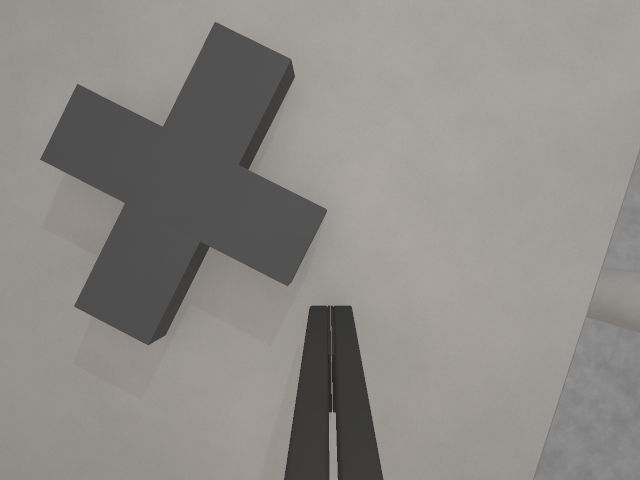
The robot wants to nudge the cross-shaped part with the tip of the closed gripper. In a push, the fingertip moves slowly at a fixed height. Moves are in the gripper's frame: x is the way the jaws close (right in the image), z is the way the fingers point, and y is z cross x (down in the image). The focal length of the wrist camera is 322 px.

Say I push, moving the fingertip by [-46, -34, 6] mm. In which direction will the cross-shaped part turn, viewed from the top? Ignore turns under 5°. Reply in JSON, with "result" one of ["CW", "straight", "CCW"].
{"result": "straight"}

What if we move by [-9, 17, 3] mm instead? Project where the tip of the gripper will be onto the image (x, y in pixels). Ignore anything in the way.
[307, 367]

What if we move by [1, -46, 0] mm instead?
[332, 195]

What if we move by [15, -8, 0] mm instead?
[375, 306]
